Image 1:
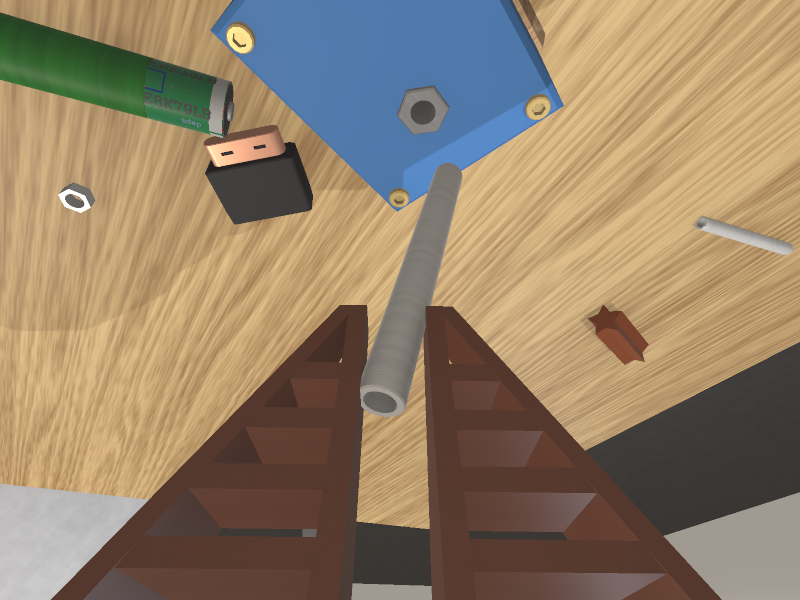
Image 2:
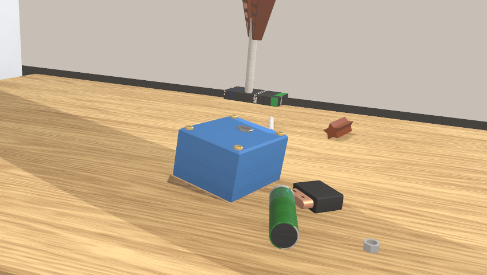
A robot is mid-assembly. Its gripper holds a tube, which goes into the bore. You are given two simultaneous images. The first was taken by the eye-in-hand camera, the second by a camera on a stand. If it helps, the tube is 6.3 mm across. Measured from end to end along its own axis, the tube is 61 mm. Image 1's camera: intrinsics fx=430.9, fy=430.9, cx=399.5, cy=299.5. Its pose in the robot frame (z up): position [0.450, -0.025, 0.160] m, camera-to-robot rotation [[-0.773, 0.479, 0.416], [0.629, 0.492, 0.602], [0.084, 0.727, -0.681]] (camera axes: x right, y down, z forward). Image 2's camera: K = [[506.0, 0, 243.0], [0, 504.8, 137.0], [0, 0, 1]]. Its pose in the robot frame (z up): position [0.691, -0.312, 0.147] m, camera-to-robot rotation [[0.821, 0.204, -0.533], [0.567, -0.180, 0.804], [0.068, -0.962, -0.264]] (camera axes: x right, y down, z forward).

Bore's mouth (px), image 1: (423, 112)
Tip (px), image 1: (448, 176)
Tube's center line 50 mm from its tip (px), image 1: (399, 336)
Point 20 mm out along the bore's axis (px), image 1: (425, 154)
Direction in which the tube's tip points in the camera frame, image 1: [0.22, -0.66, 0.72]
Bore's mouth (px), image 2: (245, 127)
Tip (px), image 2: (248, 91)
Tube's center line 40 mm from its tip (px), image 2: (252, 45)
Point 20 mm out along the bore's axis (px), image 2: (249, 104)
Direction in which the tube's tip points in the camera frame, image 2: [-0.07, 0.83, 0.55]
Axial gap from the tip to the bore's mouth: 29.9 mm
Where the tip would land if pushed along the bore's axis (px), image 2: (242, 125)
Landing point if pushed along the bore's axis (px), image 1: (441, 109)
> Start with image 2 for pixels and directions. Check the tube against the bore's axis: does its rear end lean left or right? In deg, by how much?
Left, 4 degrees
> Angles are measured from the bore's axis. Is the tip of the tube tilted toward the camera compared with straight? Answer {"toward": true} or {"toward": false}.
{"toward": false}
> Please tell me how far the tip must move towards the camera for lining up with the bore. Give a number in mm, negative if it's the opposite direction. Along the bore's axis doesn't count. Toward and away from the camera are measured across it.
4.3
